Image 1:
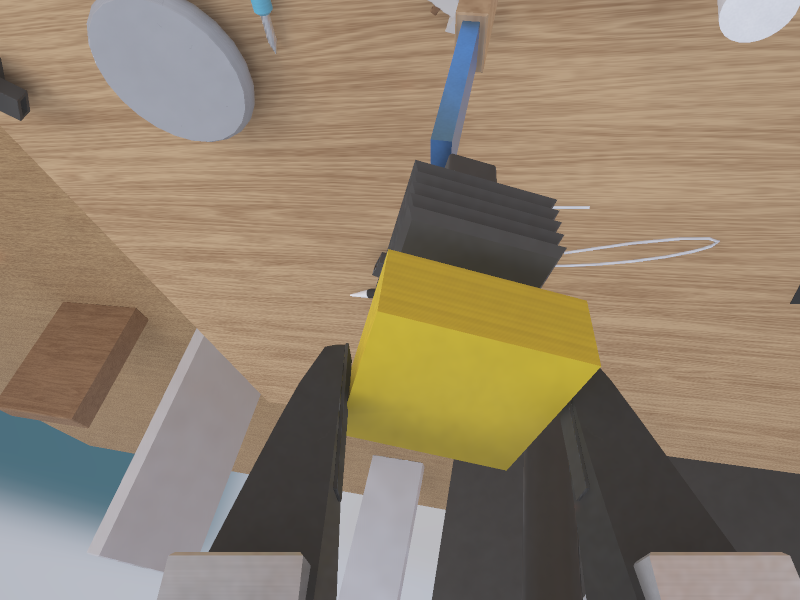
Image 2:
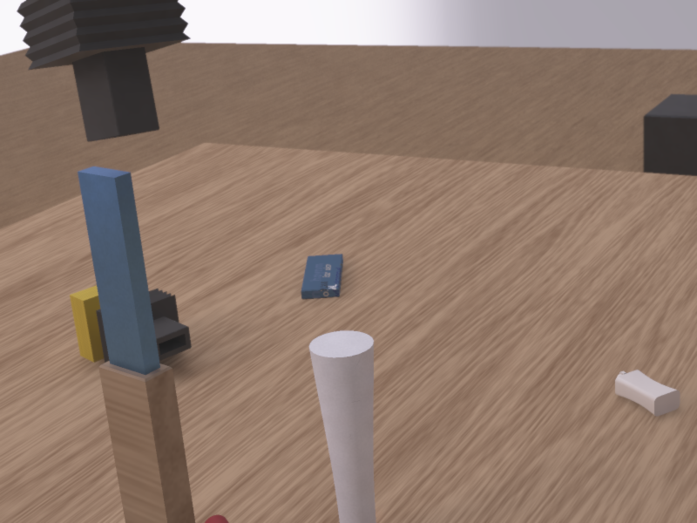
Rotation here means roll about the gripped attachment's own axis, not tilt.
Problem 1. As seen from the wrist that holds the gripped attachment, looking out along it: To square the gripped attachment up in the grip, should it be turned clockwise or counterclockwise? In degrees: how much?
16 degrees counterclockwise

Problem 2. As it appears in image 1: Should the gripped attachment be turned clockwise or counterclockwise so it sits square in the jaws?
counterclockwise
